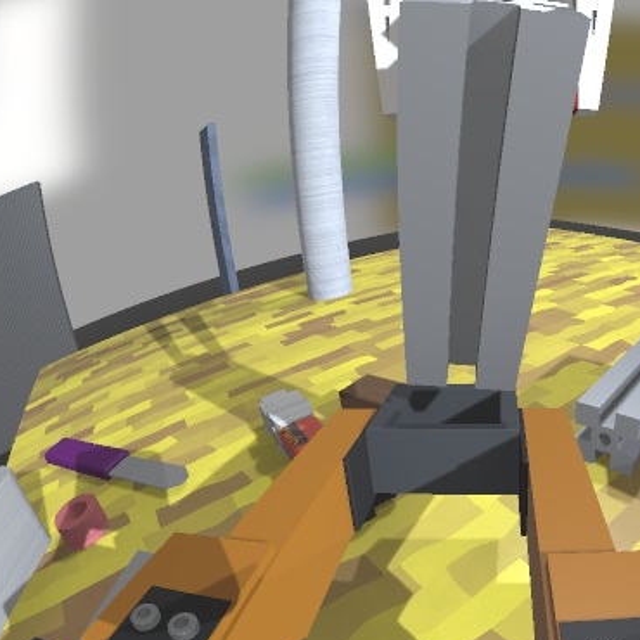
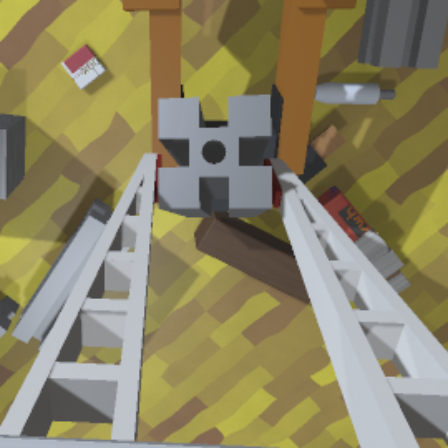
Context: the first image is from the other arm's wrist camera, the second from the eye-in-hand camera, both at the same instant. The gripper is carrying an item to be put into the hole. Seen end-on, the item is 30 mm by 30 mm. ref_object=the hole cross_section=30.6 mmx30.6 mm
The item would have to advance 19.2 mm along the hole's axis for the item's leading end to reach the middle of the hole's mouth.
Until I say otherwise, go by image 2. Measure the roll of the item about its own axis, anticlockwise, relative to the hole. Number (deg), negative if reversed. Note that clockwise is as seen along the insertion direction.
2

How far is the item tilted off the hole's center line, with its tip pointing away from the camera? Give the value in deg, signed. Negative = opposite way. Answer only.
33

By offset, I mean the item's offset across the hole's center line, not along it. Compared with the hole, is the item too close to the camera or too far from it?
Too close

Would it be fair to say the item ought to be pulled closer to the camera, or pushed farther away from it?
pushed

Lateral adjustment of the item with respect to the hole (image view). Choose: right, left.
Right

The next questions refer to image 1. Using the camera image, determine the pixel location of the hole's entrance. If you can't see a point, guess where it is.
(452, 405)

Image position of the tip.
(463, 348)

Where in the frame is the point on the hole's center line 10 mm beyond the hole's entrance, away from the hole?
(451, 374)

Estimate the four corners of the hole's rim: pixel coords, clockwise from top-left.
(413, 390), (500, 389), (500, 423), (395, 423)

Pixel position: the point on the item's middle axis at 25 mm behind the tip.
(468, 282)

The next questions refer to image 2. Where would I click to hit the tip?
(220, 184)

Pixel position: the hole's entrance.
(225, 172)

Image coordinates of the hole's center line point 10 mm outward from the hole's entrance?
(227, 181)

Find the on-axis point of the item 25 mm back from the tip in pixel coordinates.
(219, 178)

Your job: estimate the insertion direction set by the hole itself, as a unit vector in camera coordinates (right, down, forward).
[0.03, -0.47, 0.88]

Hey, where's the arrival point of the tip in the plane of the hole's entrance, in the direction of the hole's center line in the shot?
(217, 166)

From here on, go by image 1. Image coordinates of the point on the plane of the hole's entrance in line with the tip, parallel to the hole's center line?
(465, 408)
